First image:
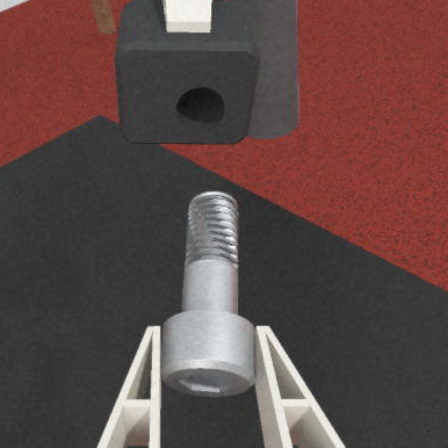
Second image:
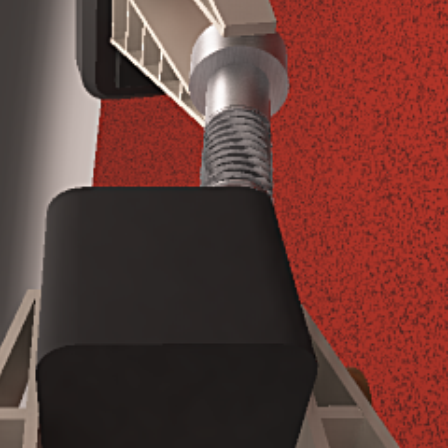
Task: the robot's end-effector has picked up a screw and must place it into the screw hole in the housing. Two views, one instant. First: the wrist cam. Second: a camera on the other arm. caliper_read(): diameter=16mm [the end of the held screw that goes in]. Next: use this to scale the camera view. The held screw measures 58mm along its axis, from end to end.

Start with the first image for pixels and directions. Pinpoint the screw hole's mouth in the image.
[200, 110]
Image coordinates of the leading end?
[213, 206]
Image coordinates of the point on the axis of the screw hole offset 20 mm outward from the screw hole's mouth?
[203, 146]
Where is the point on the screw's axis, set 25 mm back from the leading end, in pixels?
[210, 273]
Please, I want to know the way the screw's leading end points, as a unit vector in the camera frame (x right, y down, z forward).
[0.08, -0.85, 0.52]
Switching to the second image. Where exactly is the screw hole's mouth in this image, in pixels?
[173, 299]
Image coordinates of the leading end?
[235, 208]
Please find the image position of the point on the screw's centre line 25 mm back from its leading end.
[237, 134]
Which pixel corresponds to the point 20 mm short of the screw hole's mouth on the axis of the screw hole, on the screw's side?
[165, 224]
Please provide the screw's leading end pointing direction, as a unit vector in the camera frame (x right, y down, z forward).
[-0.15, 0.69, -0.71]
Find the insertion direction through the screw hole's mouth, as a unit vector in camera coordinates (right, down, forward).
[0.00, 0.64, -0.77]
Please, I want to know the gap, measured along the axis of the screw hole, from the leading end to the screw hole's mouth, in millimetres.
29.5
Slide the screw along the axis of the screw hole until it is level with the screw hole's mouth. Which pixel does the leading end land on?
[259, 313]
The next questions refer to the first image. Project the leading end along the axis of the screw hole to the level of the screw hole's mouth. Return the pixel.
[208, 150]
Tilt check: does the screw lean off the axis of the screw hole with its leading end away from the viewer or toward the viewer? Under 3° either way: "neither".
Toward
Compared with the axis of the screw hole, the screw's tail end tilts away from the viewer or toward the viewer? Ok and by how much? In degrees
8° away
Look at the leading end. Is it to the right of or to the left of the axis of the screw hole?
Right
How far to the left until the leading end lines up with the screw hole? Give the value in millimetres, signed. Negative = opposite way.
1.6
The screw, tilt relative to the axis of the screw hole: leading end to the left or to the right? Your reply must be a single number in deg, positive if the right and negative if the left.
6
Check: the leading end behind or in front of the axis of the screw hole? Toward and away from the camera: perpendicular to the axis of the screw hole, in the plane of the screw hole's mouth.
Behind
